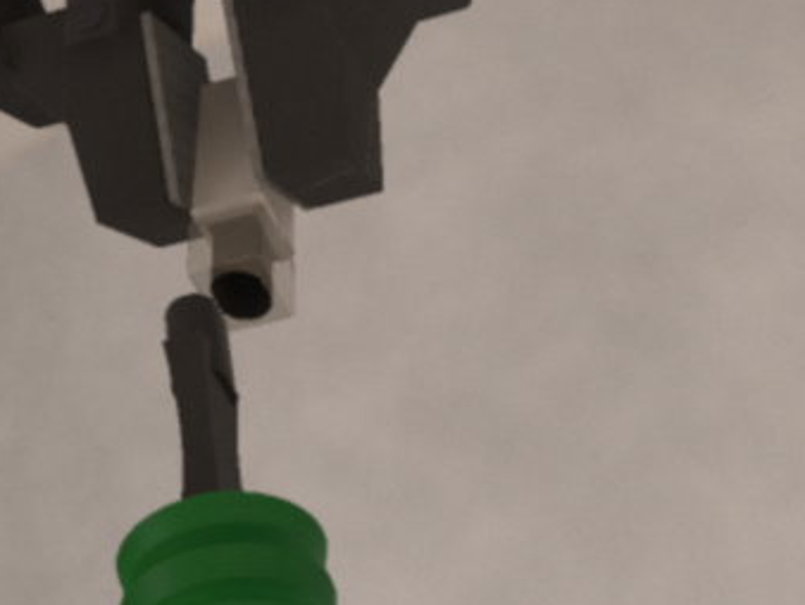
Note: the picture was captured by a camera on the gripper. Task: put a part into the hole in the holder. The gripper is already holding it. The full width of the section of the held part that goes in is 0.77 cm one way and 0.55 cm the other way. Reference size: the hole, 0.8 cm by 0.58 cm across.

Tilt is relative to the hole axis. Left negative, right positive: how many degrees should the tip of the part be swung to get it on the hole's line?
8°
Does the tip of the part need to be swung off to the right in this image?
Yes.
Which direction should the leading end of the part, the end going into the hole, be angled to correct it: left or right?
right
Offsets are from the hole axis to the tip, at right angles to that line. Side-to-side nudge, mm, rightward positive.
4.6 mm
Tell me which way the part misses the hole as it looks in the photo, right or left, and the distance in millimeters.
Left, 4.6 millimeters
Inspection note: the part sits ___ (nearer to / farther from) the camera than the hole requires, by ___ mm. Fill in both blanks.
Nearer to, 2.4 mm
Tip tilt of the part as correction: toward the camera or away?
As correction, the tip should be tilted 3° toward the camera.
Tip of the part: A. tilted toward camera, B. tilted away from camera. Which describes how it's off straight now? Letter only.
B
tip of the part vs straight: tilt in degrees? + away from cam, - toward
+3°
